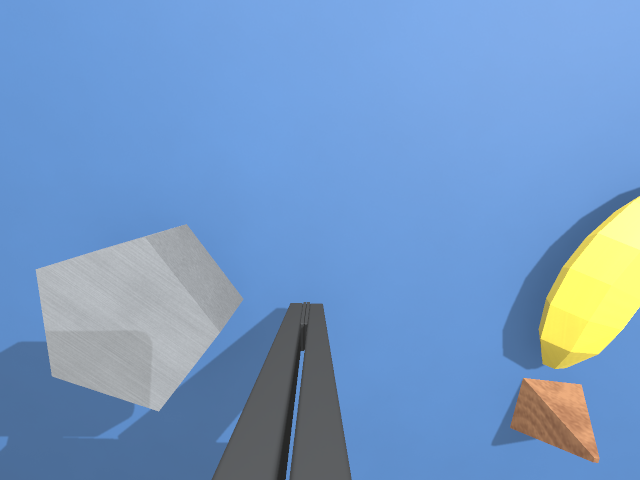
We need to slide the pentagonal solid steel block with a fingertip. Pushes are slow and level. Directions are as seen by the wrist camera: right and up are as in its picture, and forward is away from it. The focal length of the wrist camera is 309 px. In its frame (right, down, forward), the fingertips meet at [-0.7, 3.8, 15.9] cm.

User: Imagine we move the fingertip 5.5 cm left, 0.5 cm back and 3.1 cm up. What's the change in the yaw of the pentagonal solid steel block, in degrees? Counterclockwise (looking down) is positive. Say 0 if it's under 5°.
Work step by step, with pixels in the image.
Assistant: The push goes from [306, 314] to [196, 254].
In the image, it goes mostly left.
The center of mass is at [147, 310]. Projected to the push's height, it's at [158, 302].
The push's line passes above the center of mass.
Pushing left, above the center of mass, turns it counterclockwise.
Answer: 26

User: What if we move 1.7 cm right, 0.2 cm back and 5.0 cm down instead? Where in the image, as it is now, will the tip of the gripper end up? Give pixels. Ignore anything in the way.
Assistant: [340, 414]

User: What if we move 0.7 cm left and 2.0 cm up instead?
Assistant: [293, 276]
